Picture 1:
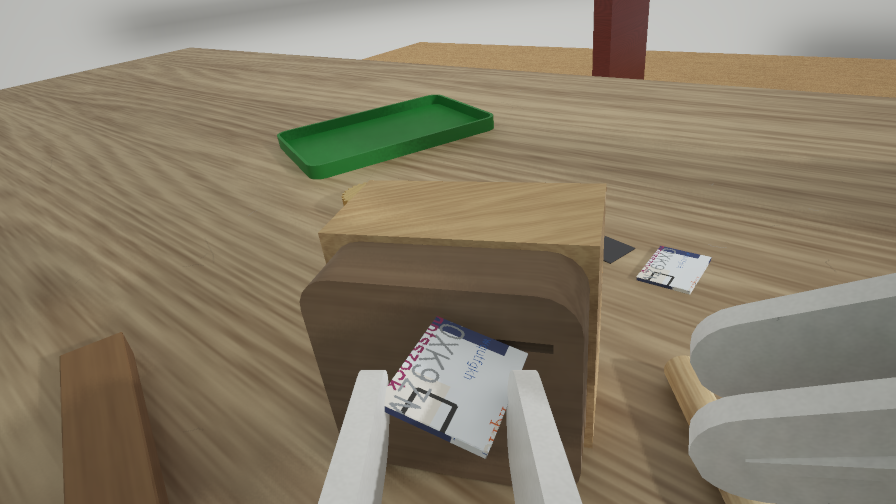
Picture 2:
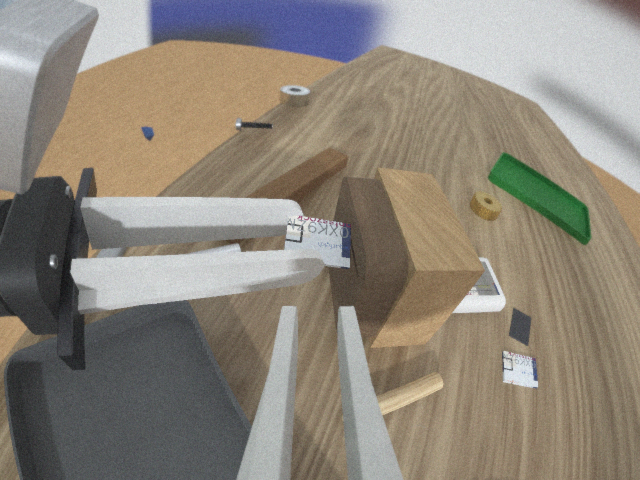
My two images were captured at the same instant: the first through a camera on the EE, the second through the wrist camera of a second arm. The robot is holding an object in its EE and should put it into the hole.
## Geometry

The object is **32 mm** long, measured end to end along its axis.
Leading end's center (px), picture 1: (481, 337)
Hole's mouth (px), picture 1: (503, 344)
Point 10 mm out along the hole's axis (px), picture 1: (494, 372)
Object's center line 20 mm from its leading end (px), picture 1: (452, 390)
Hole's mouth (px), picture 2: (354, 258)
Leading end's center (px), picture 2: (350, 246)
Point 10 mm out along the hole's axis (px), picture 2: (334, 257)
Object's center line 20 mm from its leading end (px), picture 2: (310, 239)
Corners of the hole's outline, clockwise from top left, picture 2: (351, 238), (359, 276), (357, 280), (350, 242)
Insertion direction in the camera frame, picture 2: [0.99, 0.04, 0.16]
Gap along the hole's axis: 2.2 mm
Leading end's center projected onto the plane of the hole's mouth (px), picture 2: (354, 246)
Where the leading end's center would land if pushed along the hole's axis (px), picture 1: (483, 331)
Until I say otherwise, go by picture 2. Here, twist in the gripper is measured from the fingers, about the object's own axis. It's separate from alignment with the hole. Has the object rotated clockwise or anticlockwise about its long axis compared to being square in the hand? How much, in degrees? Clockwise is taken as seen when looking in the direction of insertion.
Clockwise, 12°
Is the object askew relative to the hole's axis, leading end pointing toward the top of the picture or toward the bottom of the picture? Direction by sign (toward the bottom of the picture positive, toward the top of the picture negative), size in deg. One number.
6
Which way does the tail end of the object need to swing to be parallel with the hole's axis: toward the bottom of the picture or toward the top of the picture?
Down
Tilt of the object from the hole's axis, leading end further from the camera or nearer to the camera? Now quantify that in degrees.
0°
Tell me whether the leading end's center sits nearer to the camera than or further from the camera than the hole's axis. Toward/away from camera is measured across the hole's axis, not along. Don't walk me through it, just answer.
Further
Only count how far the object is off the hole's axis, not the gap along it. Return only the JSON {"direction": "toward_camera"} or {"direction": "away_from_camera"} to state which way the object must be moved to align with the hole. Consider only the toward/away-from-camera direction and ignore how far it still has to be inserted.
{"direction": "toward_camera"}
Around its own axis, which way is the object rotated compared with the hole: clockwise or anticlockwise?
Clockwise
